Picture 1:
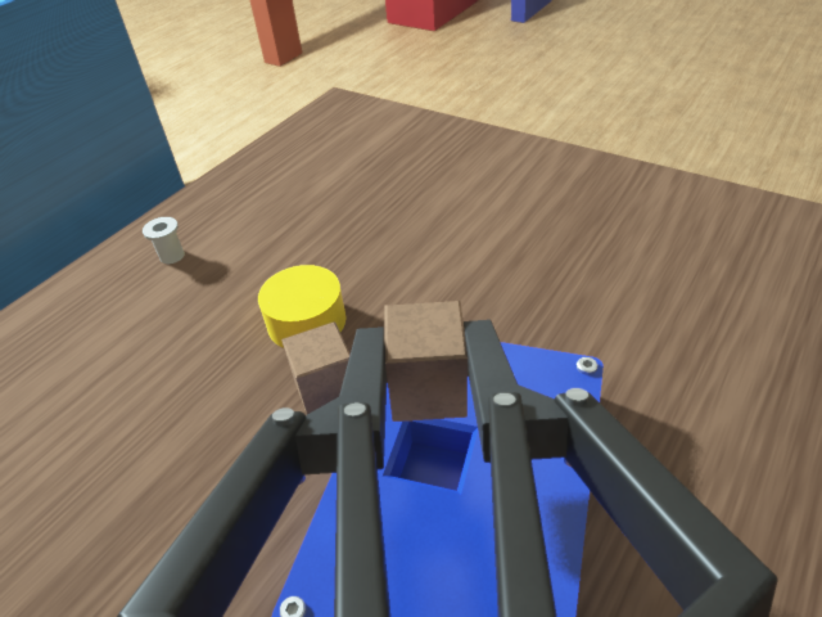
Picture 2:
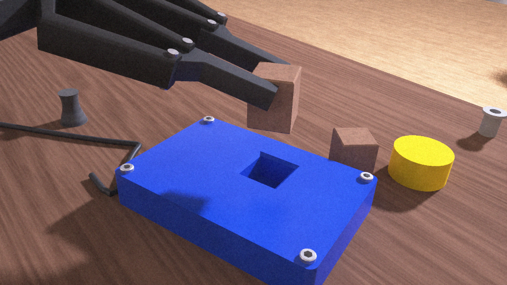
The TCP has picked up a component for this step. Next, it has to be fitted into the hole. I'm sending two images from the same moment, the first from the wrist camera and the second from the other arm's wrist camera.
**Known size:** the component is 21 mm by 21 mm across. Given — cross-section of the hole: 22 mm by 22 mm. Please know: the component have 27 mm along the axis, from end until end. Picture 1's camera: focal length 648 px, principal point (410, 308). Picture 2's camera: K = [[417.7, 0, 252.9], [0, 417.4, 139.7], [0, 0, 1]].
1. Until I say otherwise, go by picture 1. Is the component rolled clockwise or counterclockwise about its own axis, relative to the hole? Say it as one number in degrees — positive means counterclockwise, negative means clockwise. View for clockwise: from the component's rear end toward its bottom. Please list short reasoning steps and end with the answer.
Across its bottom, its midline runs from (394, 393) to (461, 389)
Matched to the hole, that would run from (395, 385) to (460, 398)
So it's rolled about 19° counterclockwise
So: 19
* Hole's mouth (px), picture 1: (431, 450)
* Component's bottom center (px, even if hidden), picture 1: (427, 391)
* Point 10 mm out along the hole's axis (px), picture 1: (430, 432)
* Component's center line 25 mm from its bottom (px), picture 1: (424, 332)
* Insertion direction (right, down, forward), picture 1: [0.08, 0.72, 0.69]
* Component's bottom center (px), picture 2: (272, 121)
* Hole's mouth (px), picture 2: (267, 168)
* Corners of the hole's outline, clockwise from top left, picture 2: (238, 171), (261, 153), (295, 166), (274, 186)
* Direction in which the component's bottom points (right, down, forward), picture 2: [-0.02, 0.85, 0.53]
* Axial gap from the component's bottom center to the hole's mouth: 28.9 mm
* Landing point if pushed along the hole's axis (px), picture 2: (269, 169)
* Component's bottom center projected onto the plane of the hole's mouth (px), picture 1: (432, 447)

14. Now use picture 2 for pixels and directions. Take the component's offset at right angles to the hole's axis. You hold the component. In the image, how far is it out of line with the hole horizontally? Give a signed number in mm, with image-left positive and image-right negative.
-1.1 mm

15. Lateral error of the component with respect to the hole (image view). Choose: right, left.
Right

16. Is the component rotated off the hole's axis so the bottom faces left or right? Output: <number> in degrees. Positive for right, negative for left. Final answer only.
1
